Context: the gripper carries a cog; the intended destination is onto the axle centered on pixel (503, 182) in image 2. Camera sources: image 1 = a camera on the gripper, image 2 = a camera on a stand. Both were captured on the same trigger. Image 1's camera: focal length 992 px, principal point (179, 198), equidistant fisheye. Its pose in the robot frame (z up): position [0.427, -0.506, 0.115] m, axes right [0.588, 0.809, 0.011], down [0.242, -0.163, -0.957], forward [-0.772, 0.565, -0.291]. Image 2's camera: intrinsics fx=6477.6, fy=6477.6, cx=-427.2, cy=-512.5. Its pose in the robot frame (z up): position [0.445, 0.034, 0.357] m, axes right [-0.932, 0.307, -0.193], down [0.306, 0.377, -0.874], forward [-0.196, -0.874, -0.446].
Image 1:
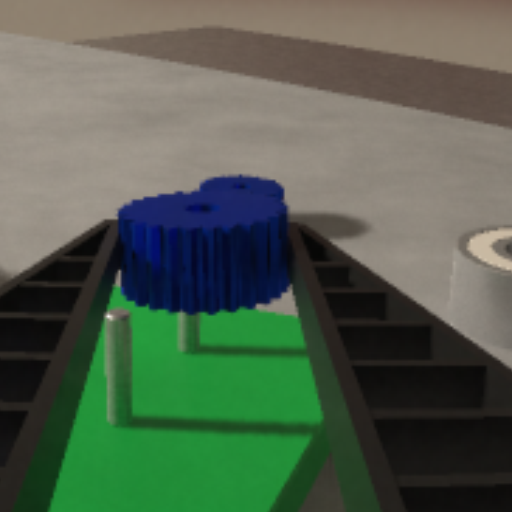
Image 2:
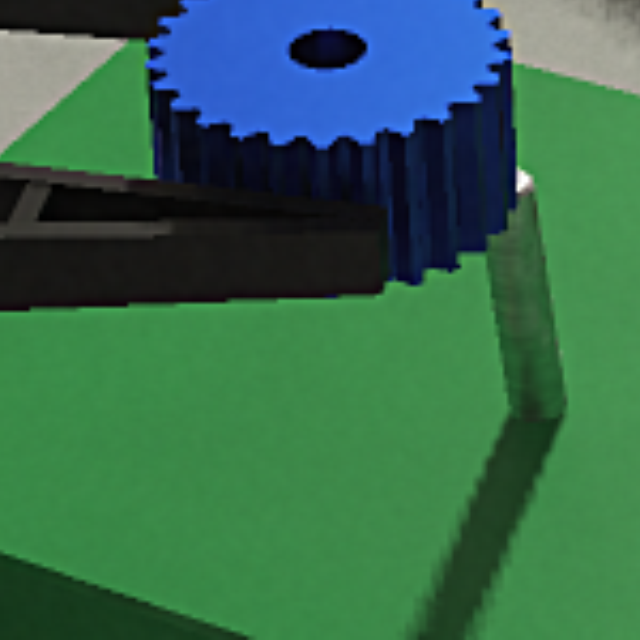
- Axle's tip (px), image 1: (118, 312)
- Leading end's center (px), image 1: (205, 287)
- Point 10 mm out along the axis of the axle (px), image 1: (117, 264)
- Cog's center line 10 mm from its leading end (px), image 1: (203, 234)
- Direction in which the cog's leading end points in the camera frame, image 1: [0.03, 0.98, 0.22]
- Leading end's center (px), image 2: (337, 198)
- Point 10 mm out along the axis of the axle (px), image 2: (488, 86)
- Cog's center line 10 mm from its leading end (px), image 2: (330, 97)
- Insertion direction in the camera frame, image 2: [0.19, 0.87, 0.45]
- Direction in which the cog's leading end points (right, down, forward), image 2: [0.11, 0.89, 0.43]
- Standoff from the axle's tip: 9.6 mm
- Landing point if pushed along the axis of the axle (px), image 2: (353, 291)
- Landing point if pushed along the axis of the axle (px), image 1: (204, 335)
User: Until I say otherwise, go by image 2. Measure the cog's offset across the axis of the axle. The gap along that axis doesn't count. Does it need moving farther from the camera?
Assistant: Yes.
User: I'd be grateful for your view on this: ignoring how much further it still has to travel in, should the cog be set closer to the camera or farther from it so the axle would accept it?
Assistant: farther
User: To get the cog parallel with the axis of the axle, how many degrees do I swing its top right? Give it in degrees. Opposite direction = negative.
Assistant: -5
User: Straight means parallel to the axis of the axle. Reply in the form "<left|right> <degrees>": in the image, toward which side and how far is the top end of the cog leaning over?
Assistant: right 5
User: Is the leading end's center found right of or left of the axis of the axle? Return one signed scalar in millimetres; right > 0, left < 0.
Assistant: -14.2
